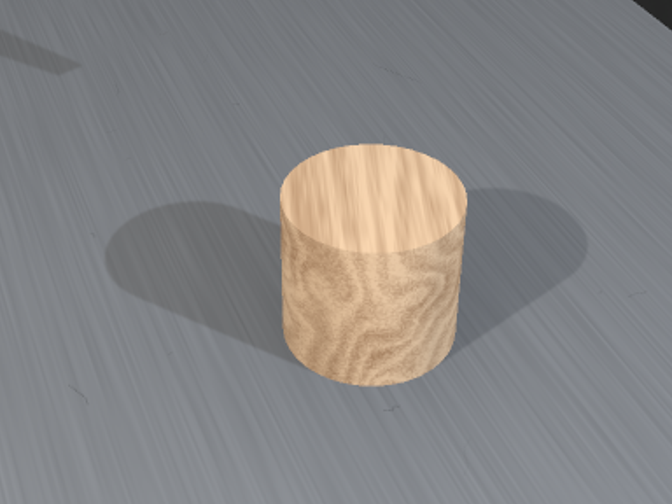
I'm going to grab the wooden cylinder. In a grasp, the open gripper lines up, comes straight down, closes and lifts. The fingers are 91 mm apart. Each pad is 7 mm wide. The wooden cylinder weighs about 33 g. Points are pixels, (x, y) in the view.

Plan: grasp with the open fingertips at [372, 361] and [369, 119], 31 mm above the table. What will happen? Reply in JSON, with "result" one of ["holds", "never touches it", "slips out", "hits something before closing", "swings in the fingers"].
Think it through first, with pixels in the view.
Way in: clear.
The fingers overlap it by 8 mm from their tips.
Width at the pads: 41 mm
Once gripped, the pads press on it head-on.
Weight: about 33 g
Center of mass: [371, 263], 0 mm horizontally from the middle of where it's gripped
The pads can hold that.
Answer: {"result": "holds"}
